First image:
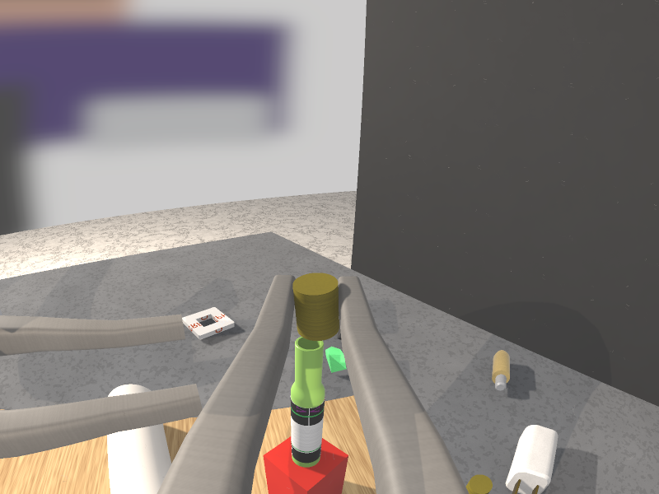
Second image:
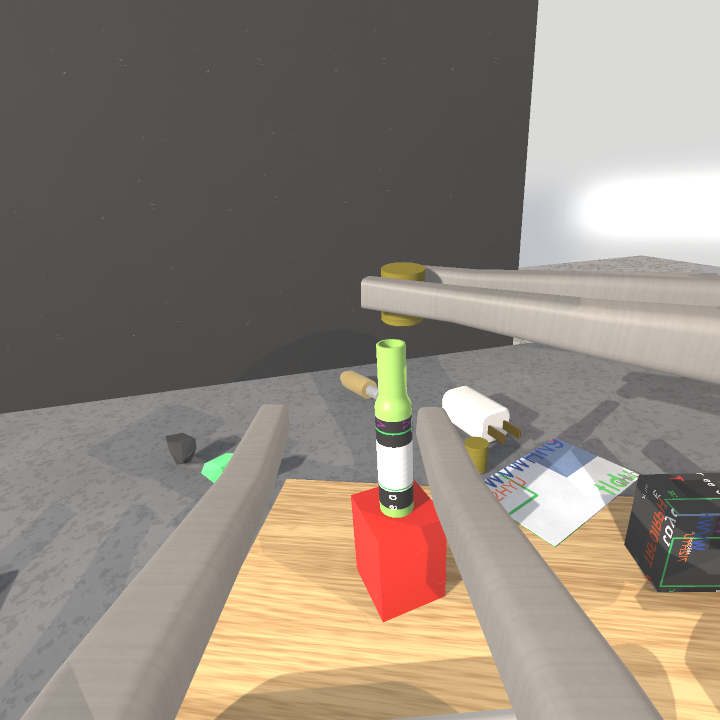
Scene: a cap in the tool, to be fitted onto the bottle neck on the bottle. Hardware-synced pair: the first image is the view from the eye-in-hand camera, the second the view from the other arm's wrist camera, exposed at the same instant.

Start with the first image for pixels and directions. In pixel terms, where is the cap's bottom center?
(318, 328)

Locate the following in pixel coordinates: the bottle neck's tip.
(309, 342)

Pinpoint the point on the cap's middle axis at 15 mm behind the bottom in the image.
(315, 290)

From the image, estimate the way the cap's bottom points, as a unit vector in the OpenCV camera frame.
[0.04, 0.92, 0.38]

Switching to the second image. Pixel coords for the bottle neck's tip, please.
(390, 343)

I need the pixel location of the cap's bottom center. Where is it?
(401, 318)

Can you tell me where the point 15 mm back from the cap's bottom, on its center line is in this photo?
(402, 276)

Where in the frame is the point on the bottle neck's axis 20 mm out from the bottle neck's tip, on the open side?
(388, 286)

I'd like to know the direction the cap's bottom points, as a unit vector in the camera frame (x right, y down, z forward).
[0.02, 0.88, 0.47]

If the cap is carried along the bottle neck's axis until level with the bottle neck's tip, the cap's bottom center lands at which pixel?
(402, 341)

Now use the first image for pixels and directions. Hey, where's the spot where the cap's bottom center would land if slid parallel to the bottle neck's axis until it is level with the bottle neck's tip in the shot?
(317, 348)

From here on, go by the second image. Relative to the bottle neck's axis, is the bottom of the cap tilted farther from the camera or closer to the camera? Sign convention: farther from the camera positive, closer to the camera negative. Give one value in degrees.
7

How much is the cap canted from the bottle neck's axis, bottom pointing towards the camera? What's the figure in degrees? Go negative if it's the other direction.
-7

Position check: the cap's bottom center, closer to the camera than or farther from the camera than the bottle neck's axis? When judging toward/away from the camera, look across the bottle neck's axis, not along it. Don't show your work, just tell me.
farther

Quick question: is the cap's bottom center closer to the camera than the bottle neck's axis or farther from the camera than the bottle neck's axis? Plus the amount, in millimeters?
farther, 1.4 mm

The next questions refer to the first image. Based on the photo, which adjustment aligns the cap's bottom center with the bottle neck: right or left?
left

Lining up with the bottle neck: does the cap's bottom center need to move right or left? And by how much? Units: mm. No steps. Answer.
left, 2.9 mm

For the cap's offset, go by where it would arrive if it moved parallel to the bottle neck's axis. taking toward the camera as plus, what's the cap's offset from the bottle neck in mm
+3.2 mm

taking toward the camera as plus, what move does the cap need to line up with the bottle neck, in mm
-3.2 mm
